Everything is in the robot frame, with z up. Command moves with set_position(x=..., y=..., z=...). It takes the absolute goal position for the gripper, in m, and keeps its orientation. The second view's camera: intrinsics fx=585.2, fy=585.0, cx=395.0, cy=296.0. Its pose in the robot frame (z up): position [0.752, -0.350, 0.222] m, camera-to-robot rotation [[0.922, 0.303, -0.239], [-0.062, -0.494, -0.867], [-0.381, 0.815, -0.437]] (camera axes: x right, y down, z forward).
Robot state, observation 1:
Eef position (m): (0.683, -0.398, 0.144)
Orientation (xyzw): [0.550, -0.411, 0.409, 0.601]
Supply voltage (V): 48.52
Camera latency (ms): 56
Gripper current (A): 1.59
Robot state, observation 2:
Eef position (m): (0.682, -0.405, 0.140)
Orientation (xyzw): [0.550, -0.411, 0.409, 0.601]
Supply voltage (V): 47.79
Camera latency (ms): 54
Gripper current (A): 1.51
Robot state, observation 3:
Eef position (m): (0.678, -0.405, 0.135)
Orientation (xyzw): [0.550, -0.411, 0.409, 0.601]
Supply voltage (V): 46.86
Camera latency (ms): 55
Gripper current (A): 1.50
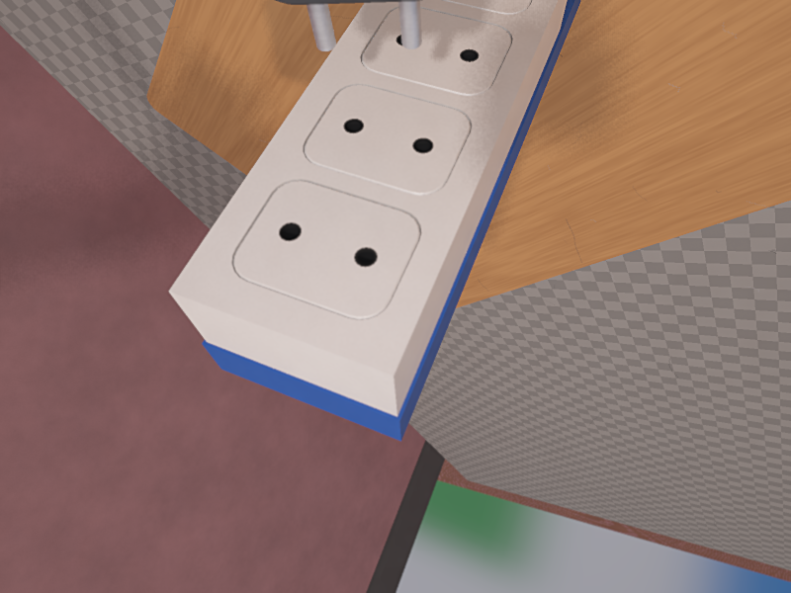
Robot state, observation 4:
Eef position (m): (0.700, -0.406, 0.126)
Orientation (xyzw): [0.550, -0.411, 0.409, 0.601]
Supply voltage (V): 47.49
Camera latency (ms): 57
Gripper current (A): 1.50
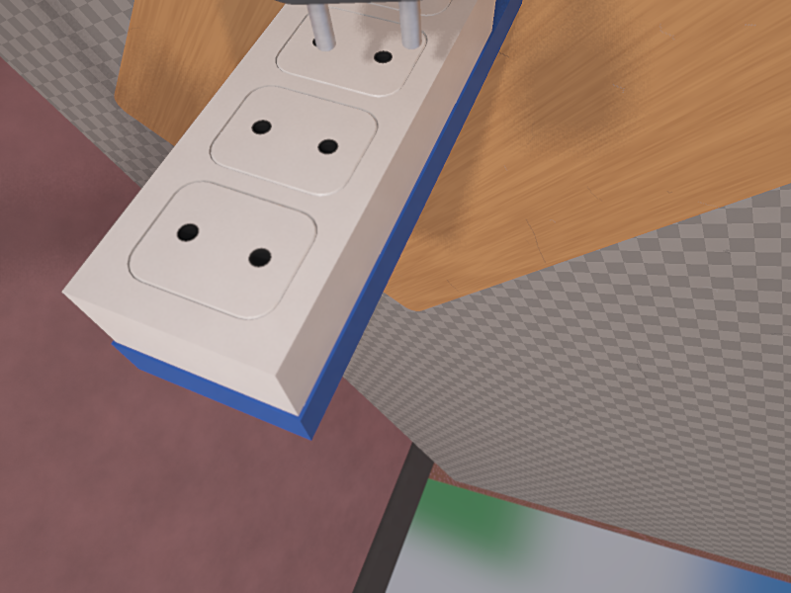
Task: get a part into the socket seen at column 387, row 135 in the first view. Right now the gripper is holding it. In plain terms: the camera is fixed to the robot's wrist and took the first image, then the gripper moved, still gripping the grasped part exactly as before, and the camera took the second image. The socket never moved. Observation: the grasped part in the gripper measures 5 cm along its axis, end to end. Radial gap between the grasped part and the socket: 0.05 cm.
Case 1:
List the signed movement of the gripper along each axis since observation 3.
(0.022, -0.001, -0.009)

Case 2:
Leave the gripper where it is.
set_position(x=0.700, y=-0.406, z=0.126)
